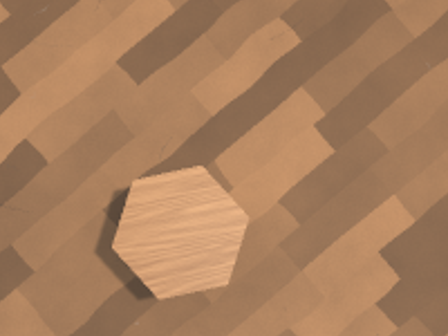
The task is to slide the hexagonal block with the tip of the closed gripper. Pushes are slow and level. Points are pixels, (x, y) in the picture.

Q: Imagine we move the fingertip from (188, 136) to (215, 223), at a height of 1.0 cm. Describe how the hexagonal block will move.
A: It slides, and turns clockwise by about 35° (seen from above).
